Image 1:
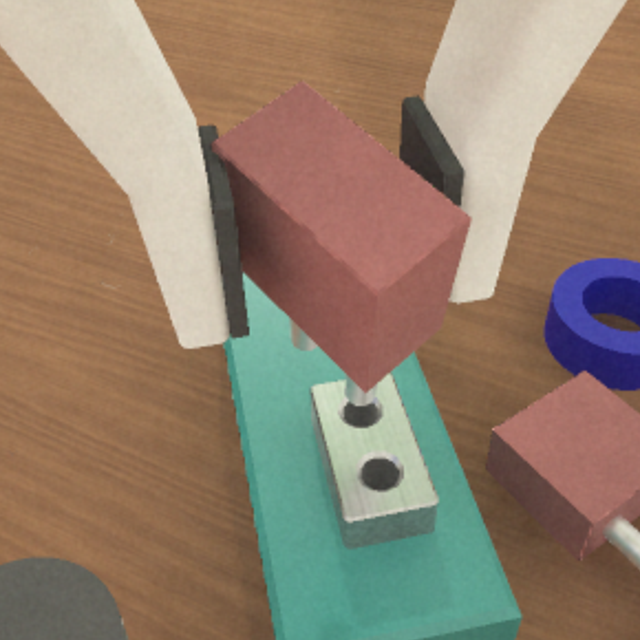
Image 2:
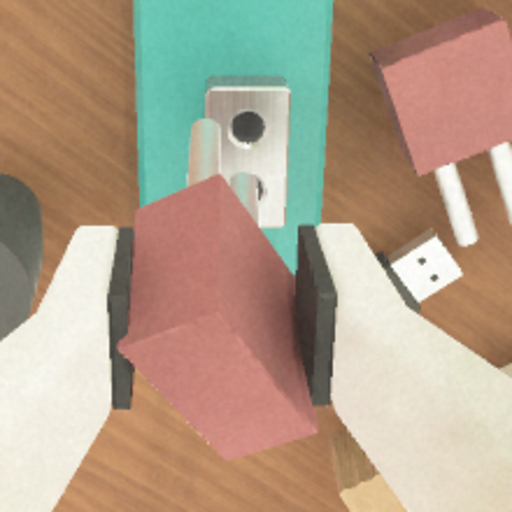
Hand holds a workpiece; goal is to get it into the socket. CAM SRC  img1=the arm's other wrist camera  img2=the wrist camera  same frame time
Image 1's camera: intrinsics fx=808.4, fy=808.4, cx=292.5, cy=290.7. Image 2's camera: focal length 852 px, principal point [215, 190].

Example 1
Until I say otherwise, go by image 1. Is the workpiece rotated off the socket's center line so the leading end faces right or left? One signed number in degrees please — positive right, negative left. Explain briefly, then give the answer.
Leading end at [332, 363]
30 mm back along its center line: [334, 260]
If it were straight, that would be at [328, 205]
The difference has a component of 7.5 px right
At about 8.18 px/mm, that's 7.5 / 8.18 = 0.9 mm
Its back end leans asin(0.9 / 30) = 2° that way, so its leading end points left
Final answer: -2
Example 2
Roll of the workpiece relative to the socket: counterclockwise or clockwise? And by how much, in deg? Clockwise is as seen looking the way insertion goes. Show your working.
Across its leading end, its midline runs from [321, 372] to [343, 354]
Matched to the socket, that would run from [318, 366] to [347, 360]
So it's rolled about 30° counterclockwise
Final answer: 30° counterclockwise
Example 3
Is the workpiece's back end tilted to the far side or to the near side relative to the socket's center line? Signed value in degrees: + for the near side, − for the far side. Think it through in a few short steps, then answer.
If it were straight, the workpiece would be seen about 41° from end-on
It's seen about 24° from end-on
Its back end leans 41 - 24 = 17° to the near side, so its leading end points to the far side
Final answer: +17
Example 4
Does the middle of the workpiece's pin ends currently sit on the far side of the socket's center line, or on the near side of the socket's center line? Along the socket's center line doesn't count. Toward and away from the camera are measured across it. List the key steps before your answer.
Image 1: leading end at [332, 363], socket at [369, 439]
Image 2: leading end at [224, 157], socket at [247, 161]
Let g be the gap along the axis, d the offset away from image 1's camera, and s the offset to the right in image 1
s ≈ -5.7 mm
In image 1 it looks 11.1 mm out along the axis: 0.59 g + 0.81 d + 0.03 s = 11.1
In image 2 it looks -1.2 mm out along the axis: 0.35 g - 0.85 d + 0.39 s = -1.2
Solving: g = 13.3 mm, d = 4.3 mm
Final answer: Far side
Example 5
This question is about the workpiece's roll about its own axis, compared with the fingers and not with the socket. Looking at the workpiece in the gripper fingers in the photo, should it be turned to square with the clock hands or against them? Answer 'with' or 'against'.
with
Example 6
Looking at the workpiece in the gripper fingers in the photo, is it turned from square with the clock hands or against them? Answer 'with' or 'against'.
against
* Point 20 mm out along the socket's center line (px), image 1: [371, 354]
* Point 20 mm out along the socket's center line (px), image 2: [255, 205]
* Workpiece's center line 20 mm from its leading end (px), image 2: [223, 243]
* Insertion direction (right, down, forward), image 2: [-0.03, -0.38, 0.93]
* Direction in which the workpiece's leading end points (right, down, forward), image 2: [0.02, -0.63, 0.77]
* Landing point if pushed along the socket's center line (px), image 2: [222, 131]
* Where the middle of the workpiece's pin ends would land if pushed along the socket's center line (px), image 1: [334, 417]
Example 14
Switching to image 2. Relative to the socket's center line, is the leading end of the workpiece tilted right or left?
Right
